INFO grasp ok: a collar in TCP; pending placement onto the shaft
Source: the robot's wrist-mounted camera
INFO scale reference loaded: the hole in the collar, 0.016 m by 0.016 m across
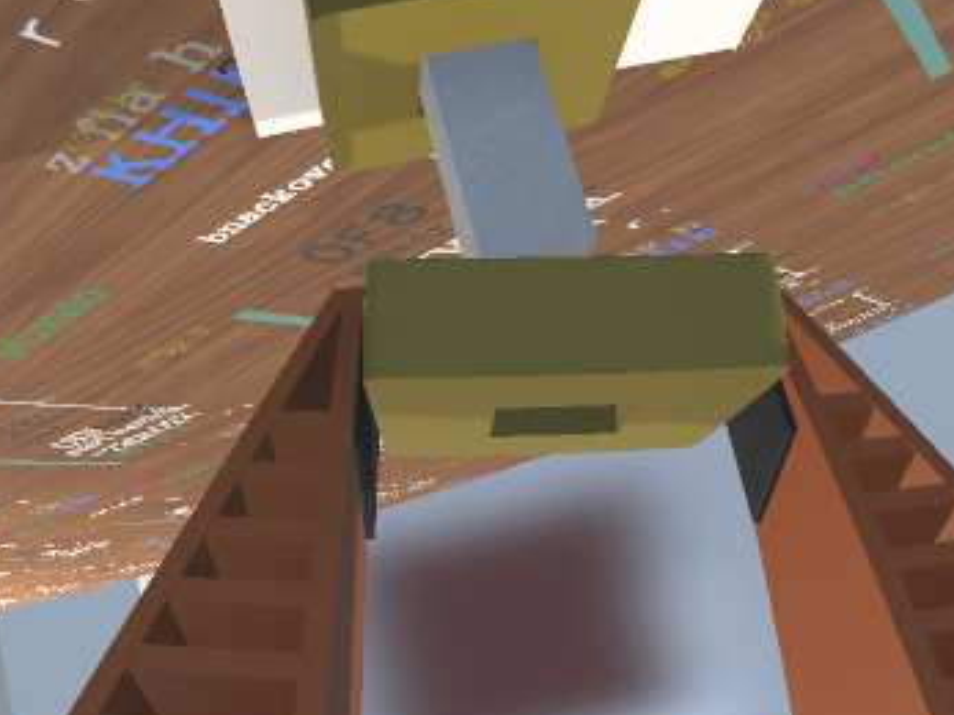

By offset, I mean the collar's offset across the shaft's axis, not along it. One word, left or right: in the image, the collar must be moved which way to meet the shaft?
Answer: left
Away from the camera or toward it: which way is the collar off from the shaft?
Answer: toward
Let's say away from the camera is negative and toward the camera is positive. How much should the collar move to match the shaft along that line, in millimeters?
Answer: -2.6 mm
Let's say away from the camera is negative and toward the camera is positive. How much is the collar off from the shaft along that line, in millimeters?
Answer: +2.6 mm
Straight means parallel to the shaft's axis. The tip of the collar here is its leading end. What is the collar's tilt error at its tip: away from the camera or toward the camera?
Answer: The tip is off by 4° away from the camera.
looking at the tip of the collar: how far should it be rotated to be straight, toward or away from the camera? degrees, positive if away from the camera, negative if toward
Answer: -4°
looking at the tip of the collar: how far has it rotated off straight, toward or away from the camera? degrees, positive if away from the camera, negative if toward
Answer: +4°
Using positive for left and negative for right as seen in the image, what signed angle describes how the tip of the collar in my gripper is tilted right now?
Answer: -12°
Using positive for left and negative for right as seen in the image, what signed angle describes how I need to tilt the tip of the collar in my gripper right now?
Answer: 12°
